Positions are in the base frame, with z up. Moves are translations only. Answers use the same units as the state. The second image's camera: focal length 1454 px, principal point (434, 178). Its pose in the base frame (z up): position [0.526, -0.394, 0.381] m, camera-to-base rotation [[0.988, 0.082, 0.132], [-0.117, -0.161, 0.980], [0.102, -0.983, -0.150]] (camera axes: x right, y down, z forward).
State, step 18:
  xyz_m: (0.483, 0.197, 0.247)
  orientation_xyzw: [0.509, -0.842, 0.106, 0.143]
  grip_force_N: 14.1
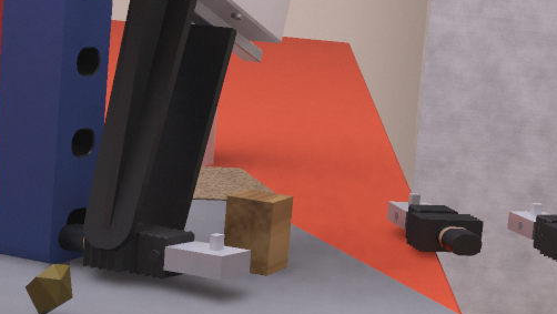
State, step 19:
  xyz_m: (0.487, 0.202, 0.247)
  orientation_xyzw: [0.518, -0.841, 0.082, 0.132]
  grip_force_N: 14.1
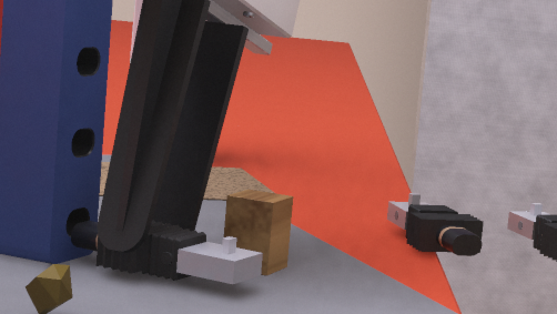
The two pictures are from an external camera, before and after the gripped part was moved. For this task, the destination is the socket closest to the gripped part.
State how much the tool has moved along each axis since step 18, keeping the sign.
(0.004, 0.005, 0.000)
